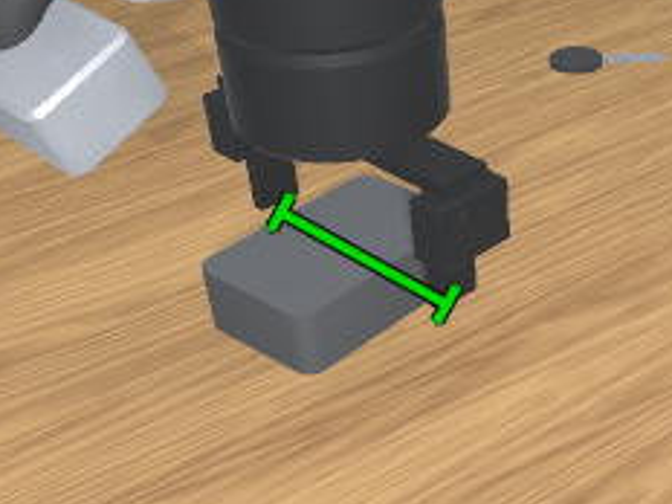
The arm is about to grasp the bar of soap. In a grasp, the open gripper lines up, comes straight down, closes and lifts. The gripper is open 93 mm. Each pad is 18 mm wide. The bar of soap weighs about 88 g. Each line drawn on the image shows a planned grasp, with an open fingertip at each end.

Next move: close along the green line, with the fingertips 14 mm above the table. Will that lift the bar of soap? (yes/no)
yes
